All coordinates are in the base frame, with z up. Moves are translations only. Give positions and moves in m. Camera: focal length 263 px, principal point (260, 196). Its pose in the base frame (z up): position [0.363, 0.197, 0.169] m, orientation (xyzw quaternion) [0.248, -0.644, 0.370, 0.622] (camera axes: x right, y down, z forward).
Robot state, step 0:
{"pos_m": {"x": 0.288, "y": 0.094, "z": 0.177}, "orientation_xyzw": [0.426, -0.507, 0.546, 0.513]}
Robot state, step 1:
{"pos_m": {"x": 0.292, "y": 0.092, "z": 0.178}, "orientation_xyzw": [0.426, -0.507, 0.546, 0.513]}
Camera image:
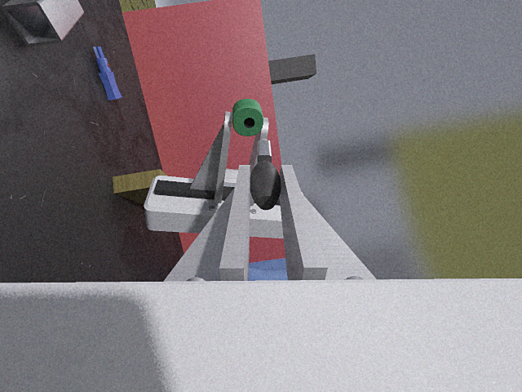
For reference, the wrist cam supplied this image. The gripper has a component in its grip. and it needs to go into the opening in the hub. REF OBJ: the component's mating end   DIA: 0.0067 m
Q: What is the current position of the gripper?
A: {"x": 0.292, "y": 0.092, "z": 0.178}

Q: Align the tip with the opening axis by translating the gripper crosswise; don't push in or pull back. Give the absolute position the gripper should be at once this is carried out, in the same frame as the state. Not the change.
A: {"x": 0.298, "y": 0.092, "z": 0.171}

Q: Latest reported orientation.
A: [0.426, -0.507, 0.546, 0.513]
